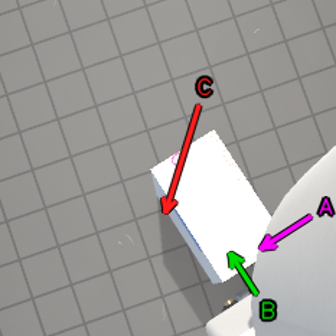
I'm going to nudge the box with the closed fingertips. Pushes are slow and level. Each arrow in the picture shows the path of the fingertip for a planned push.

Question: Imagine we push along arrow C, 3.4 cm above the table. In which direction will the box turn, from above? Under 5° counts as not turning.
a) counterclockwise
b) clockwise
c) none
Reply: a
